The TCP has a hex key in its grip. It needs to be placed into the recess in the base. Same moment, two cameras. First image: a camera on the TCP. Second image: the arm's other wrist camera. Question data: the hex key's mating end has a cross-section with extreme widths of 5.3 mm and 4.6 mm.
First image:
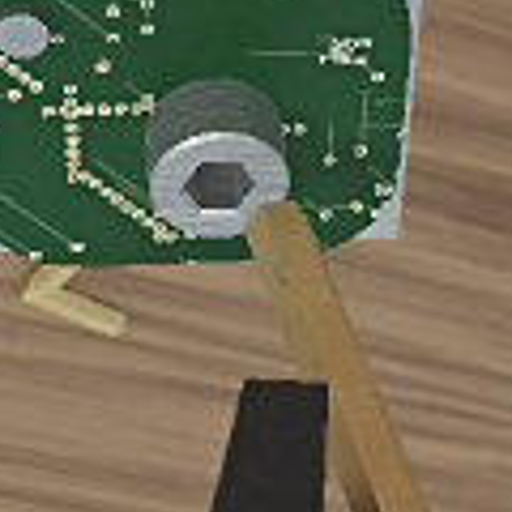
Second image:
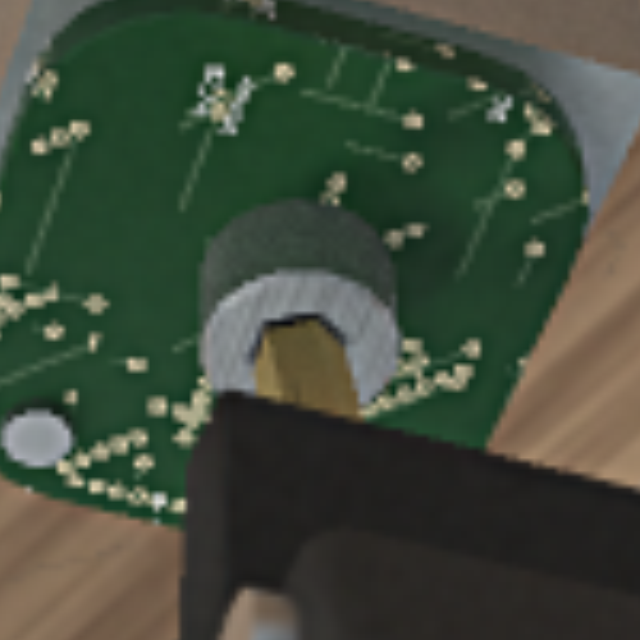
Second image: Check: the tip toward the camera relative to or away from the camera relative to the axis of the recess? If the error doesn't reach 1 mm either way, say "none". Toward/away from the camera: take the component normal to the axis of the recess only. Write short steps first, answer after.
The second image: tip at (298, 358), recess at (300, 354)
The first image: tip at (274, 219), recess at (219, 189)
Let g be the gap along the axis, d the offset away from the second image's camera, and s the offset to the right in the second image
s ≈ -0.1 mm
In the second image it looks 0.2 mm out along the axis: 0.62 g + 0.79 d = 0.2
In the first image it looks 4.0 mm across the axis (right is positive): -0.96 d + 0.27 s = 4.0
Solving: g = 5.7 mm, d = -4.2 mm
So: Toward
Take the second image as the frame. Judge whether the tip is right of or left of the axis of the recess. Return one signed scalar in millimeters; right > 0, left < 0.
-0.1
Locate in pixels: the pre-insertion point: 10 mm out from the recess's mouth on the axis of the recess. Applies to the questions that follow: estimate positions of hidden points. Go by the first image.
(228, 275)
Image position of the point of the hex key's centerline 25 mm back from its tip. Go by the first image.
(370, 461)
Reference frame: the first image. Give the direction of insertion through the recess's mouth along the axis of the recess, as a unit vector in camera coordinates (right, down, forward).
[-0.11, -0.66, 0.74]
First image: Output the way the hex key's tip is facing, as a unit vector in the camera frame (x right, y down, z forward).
[-0.29, -0.66, 0.69]
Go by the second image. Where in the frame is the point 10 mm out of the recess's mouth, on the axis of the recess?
(306, 468)
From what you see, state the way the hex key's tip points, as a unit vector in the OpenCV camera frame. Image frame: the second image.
[-0.10, -0.41, 0.91]
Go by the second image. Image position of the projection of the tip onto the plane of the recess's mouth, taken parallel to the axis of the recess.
(295, 296)
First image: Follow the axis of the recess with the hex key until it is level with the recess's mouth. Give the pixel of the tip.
(268, 172)
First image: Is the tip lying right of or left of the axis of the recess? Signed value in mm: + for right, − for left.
4.0
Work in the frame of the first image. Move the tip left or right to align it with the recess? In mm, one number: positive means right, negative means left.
-4.0
